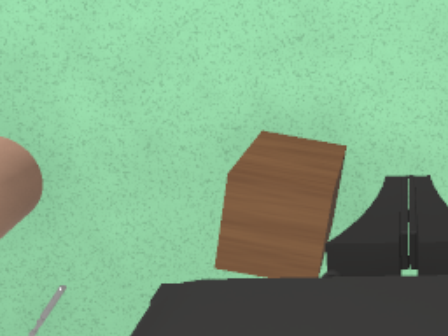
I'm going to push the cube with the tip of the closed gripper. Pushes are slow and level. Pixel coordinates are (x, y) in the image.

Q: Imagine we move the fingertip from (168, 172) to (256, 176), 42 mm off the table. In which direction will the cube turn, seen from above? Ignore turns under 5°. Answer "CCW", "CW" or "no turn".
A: CW
